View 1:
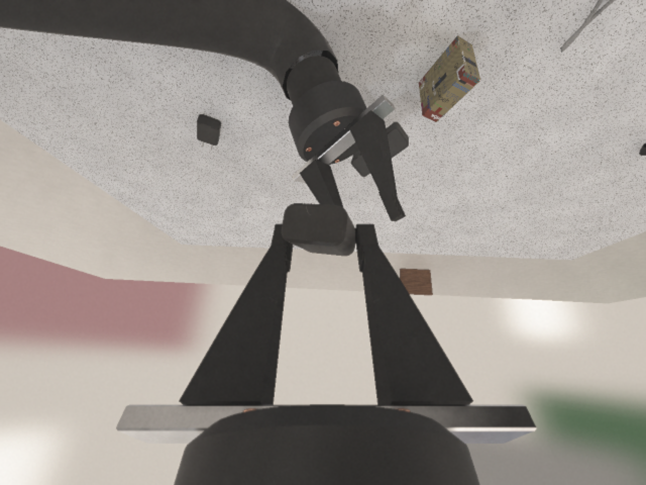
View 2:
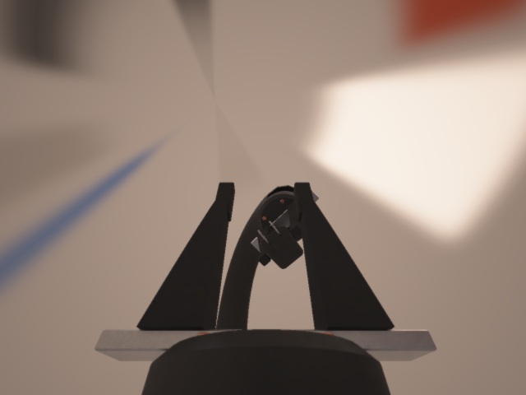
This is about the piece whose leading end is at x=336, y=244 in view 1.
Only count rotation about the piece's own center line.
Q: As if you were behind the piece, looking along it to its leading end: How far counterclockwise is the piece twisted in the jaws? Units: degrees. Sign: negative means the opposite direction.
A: -8

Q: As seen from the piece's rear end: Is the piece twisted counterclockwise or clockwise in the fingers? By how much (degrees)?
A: Clockwise, 8°
